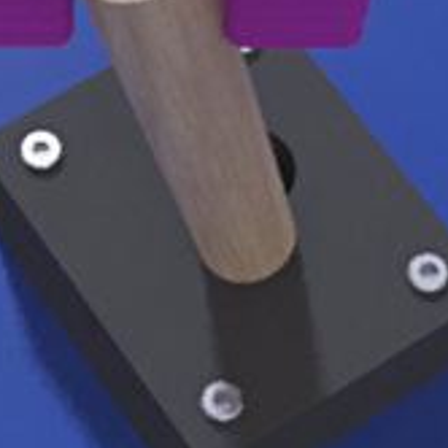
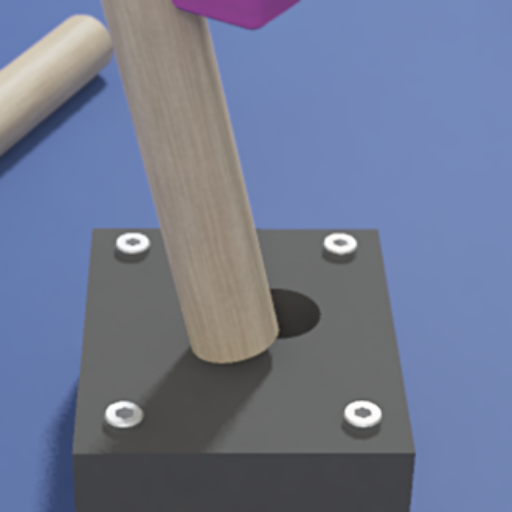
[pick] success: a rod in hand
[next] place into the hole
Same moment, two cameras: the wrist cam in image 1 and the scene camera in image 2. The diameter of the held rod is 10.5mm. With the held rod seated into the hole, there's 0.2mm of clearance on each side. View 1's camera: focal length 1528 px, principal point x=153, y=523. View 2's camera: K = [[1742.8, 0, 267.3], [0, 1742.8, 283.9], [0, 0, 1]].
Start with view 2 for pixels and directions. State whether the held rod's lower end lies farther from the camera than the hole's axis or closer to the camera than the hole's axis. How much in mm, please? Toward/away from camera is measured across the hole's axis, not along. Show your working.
View 2: tip at x=234, y=337, hole at x=276, y=313
View 1: tip at x=246, y=236, hole at x=247, y=169
Let g be the gap along the axis, d the offset away from view 2's camera, and s the offset to the right in view 2
s ≈ -5.0 mm
In view 2 it looks -3.0 mm out along the axis: 0.82 g + 0.57 d + 0.01 s = -3.0
In view 1 it looks 0.8 mm across the axis (right is positive): -0.61 d + 0.79 s = 0.8
Solving: g = 1.8 mm, d = -7.8 mm
So: Closer, 7.8 mm
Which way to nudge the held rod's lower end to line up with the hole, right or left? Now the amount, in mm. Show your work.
Tip at x=234, y=337, hole at x=276, y=313
Gap along the axis ≈ 1.7 mm
Pushed straight in, it lands at x=234, y=348
Its miss has a component of 41.0 px left
Scale that way ≈ 8.24 px/mm
Offset = 41.0 / 8.24 = 5.0 mm
So: Right, 5.0 mm
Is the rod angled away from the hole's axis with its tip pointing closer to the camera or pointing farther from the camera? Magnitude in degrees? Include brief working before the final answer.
If it were straight, the rod would be seen about 54° from end-on
It's seen about 58° from end-on
Its top leans 58 - 54 = 4° farther from the camera, so its tip points closer to the camera
So: Closer, 4°
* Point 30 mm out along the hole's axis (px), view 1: x=268, y=0
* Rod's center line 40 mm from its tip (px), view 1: x=173, y=43
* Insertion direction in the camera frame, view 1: [0.00, 0.30, 0.95]
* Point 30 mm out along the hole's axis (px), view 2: x=284, y=96
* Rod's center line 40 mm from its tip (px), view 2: x=158, y=29
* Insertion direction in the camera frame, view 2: [-0.03, 0.83, 0.56]
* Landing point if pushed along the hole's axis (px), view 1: x=245, y=244
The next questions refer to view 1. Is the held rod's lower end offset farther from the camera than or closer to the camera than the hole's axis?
Closer
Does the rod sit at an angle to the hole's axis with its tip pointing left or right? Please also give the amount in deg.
Right, 12°
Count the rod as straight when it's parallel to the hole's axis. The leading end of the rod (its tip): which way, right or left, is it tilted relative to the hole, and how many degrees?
Right, 12°
